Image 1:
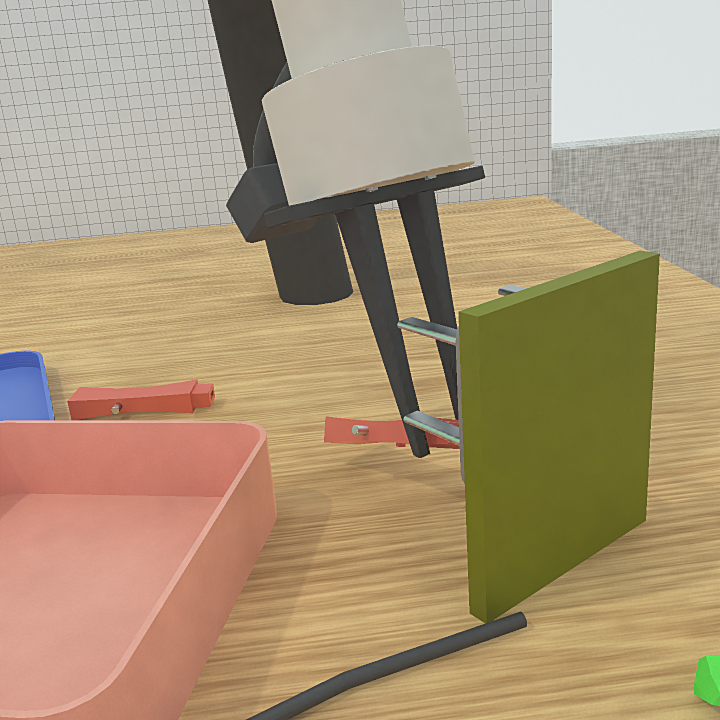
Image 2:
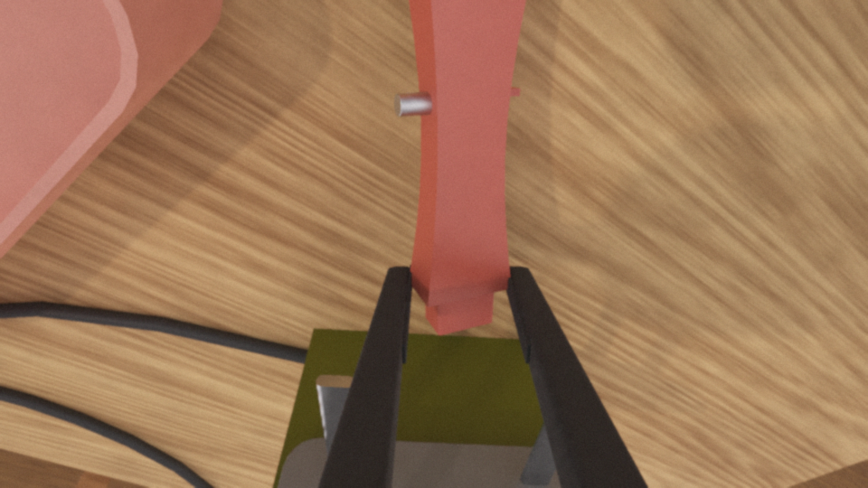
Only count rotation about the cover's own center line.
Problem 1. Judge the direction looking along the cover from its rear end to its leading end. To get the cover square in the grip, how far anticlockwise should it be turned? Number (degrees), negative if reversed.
-23

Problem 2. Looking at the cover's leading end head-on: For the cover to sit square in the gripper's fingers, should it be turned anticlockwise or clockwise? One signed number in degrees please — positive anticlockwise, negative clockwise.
+23

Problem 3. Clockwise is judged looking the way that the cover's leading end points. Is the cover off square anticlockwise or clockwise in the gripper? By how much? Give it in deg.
23 deg anticlockwise

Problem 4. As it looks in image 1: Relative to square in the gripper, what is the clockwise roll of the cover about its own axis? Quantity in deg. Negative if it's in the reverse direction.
+23
